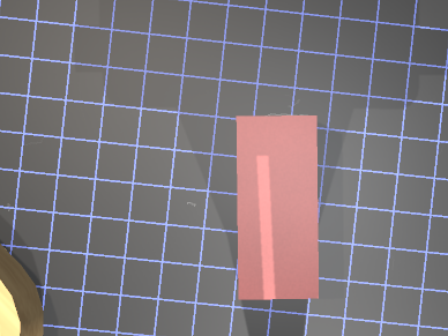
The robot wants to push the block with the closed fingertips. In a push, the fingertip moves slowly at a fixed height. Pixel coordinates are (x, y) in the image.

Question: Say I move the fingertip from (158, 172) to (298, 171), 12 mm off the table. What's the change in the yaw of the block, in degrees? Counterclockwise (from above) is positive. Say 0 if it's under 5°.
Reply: -43

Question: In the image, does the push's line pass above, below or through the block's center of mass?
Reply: Above it

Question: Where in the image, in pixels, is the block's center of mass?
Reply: (279, 204)
